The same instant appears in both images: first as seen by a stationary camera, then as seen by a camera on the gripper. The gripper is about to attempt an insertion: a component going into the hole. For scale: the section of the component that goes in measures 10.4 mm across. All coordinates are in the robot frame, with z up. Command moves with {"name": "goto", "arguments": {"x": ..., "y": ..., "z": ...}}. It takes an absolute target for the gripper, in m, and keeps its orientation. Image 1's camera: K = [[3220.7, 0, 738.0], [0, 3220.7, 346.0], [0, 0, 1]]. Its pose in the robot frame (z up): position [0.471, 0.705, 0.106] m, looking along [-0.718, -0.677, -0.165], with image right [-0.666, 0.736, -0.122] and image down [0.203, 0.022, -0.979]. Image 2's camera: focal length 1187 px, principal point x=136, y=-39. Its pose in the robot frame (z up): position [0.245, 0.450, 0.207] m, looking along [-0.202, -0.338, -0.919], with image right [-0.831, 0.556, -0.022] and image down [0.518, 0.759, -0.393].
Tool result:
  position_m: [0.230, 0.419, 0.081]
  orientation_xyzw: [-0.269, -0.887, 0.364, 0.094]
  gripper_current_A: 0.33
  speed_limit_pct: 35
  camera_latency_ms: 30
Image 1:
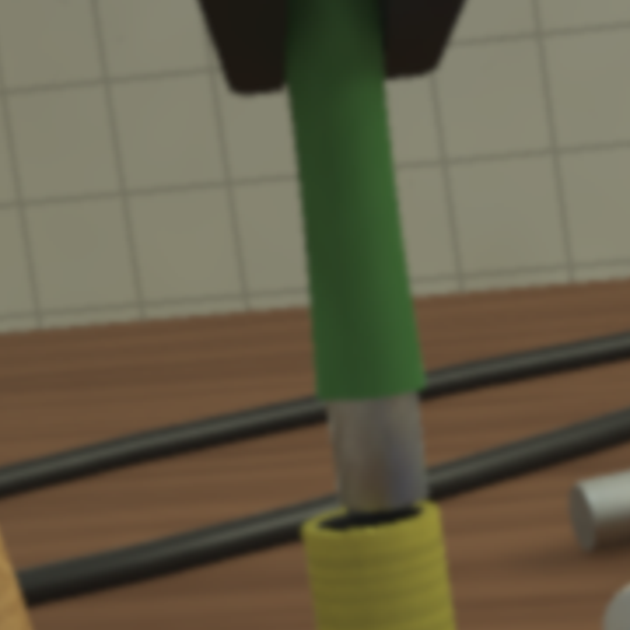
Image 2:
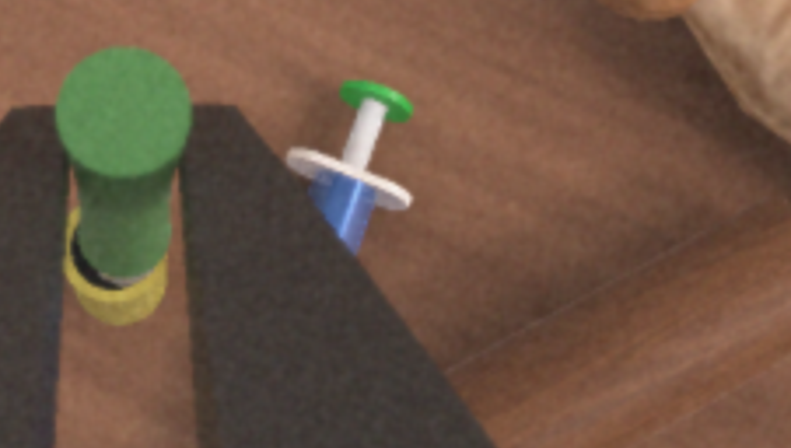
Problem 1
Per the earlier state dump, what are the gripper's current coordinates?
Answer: [0.230, 0.419, 0.081]
